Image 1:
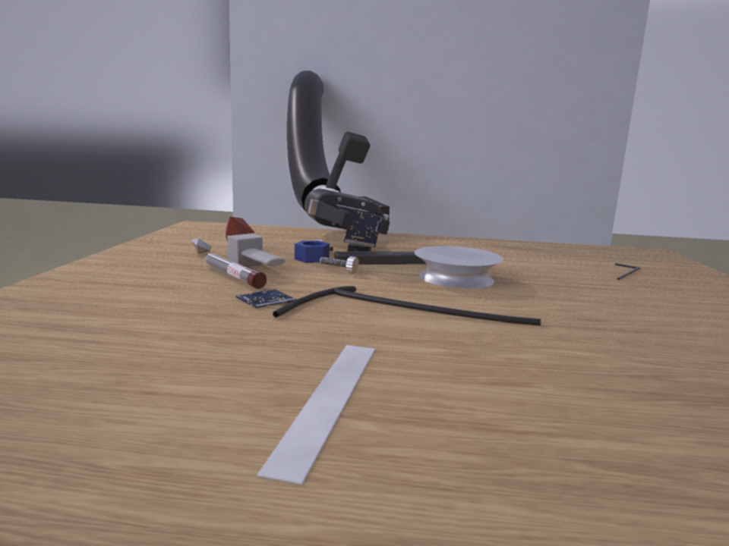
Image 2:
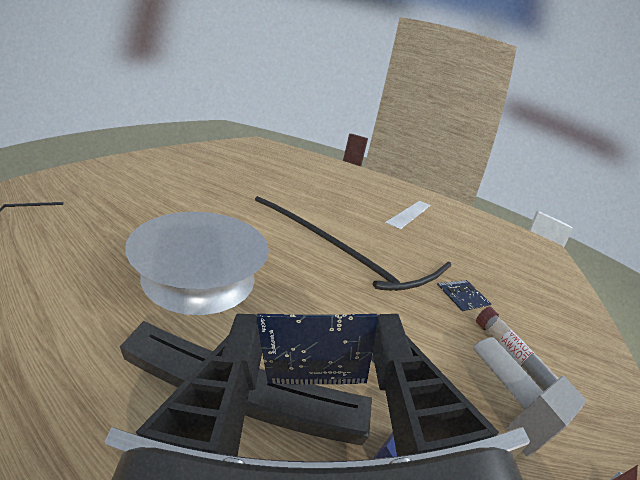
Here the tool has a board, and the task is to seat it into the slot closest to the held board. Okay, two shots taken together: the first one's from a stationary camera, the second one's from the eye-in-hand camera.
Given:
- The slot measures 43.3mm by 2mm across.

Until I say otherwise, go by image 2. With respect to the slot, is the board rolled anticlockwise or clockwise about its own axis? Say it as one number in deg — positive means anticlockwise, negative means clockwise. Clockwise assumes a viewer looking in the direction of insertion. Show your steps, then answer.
Across its bottom, its midline runs from [268, 382] to [366, 382]
Matched to the slot, that would run from [270, 375] to [366, 388]
So it's rolled about 10° anticlockwise
Answer: +10
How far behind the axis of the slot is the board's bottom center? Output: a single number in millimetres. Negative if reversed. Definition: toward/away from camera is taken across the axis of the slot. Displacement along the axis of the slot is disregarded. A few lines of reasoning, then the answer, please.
Image 2: bottom at [317, 383], slot at [312, 396]
Image 1: bottom at [359, 244], slot at [359, 253]
Let g be the gap along the axis, d the offset away from image 2's camera, and s the offset to the right in image 2
s ≈ -0.1 mm
In image 2 it looks 6.2 mm out along the axis: 0.55 g + 0.83 d = 6.2
In image 1 it looks 10.9 mm out along the axis: 0.98 g - 0.21 d - 0.02 s = 10.9
Solving: g = 11.1 mm, d = 0.1 mm
Answer: +0.1
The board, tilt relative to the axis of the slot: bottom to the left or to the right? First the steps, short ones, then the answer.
Bottom at [317, 383]
30 mm back along its center line: [317, 335]
If it were straight, that would be at [333, 338]
The difference has a component of 16.7 px to the left
At about 2.72 px/mm, that's 16.7 / 2.72 = 6.1 mm
Its top leans asin(6.1 / 30) = 12° that way, so its bottom points to the right
Answer: right
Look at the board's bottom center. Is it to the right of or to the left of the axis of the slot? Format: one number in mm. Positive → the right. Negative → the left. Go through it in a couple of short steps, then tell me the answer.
Bottom at [317, 383], slot at [312, 396]
Gap along the axis ≈ 11.2 mm
Pushed straight in, it lands at [312, 396]
Its miss has a component of 0.1 px to the left
Scale that way ≈ 2.18 px/mm
Offset = 0.1 / 2.18 = 0.0 mm
Answer: 0.0
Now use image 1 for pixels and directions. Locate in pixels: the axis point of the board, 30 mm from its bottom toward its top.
[365, 221]
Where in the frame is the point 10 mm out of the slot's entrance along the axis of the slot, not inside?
[359, 245]
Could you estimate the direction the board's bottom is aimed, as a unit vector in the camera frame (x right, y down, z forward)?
[-0.24, 0.95, 0.21]
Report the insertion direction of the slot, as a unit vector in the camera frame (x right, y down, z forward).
[-0.04, 0.97, 0.25]
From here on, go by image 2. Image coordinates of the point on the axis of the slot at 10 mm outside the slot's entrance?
[316, 385]
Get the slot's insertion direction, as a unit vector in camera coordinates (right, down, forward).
[-0.20, 0.89, 0.41]
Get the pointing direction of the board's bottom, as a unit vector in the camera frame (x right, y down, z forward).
[0.00, 0.93, 0.38]
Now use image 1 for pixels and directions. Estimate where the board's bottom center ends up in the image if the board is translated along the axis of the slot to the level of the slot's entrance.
[359, 253]
